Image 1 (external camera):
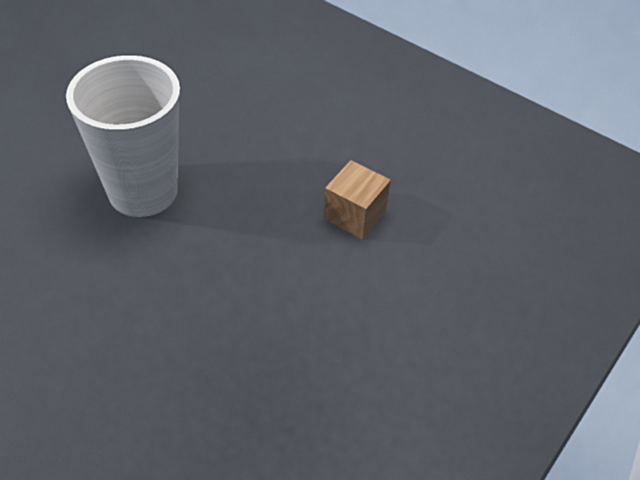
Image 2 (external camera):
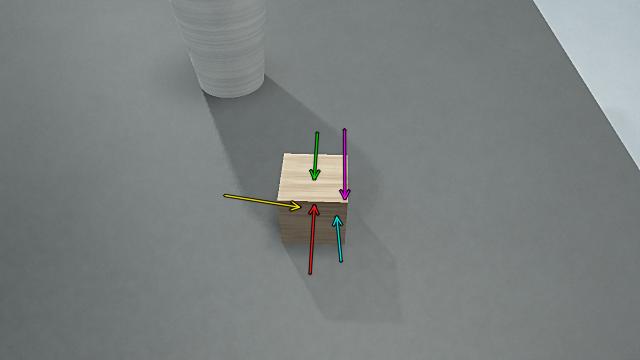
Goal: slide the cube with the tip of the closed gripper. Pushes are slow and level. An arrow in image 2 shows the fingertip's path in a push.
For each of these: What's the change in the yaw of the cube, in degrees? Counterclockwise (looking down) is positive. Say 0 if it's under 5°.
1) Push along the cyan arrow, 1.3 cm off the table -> 39
